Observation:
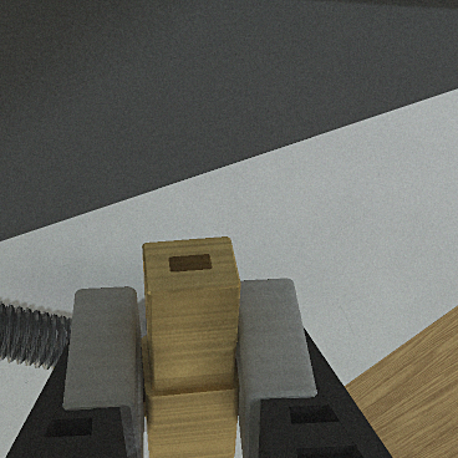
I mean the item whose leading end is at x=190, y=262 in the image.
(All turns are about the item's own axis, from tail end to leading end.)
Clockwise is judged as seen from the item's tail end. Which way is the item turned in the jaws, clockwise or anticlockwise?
Clockwise
